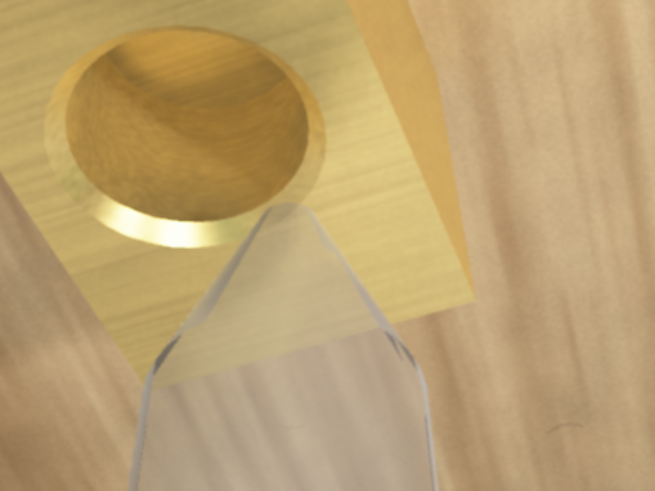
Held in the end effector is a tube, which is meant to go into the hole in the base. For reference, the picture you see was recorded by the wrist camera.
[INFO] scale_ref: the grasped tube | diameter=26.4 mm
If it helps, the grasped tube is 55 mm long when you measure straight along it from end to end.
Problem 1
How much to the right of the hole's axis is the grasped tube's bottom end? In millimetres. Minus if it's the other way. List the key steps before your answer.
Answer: Tip at (288, 224), hole at (186, 142)
Gap along the axis ≈ 7.2 mm
Pushed straight in, it lands at (289, 180)
Its miss has a component of 106.2 px to the right
Scale that way ≈ 8.68 px/mm
Offset = 106.2 / 8.68 = 12.2 mm
So: +12.2
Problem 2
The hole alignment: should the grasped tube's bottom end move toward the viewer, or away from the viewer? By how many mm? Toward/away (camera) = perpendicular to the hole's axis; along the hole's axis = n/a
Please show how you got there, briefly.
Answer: Tip at (288, 224), hole at (186, 142)
Gap along the axis ≈ 7.2 mm
Pushed straight in, it lands at (289, 180)
Its miss has a component of 31.2 px away from the viewer
Scale that way ≈ 6.73 px/mm
Offset = 31.2 / 6.73 = 4.6 mm
So: toward, 4.6 mm
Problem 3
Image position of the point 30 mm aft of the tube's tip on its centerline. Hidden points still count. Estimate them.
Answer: (284, 466)
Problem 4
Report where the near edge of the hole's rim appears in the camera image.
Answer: (191, 41)
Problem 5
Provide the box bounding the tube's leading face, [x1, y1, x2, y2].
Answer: [259, 202, 318, 246]
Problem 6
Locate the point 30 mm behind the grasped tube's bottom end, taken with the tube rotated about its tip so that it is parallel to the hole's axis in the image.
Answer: (284, 467)
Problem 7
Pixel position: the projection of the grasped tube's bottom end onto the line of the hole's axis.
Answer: (179, 186)
